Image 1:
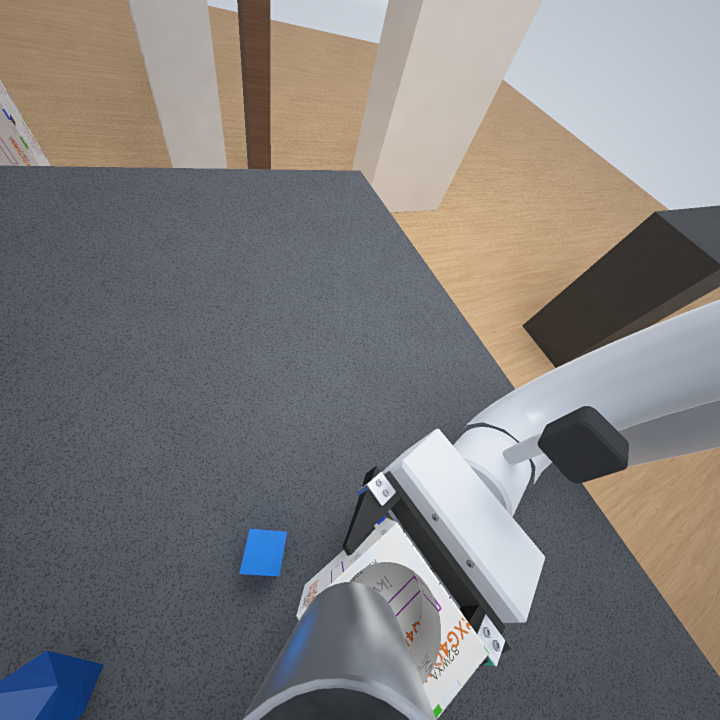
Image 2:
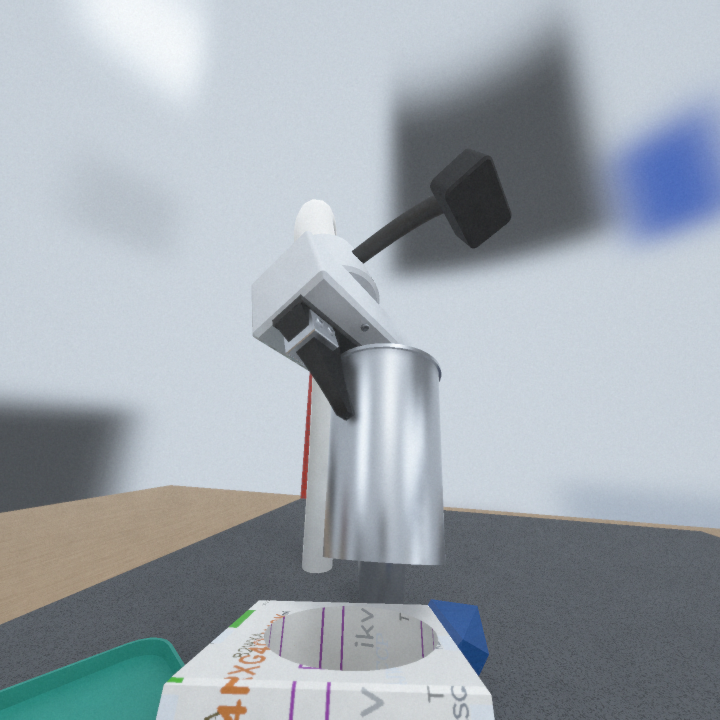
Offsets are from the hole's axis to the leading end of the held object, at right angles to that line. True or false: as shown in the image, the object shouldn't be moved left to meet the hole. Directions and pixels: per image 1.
True

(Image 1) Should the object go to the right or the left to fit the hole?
It should go to the right.

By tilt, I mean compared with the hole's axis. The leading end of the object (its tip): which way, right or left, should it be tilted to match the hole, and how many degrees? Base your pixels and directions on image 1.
Left, 5.7°

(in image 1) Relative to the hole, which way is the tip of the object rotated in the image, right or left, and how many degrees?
Right, 5.7 degrees
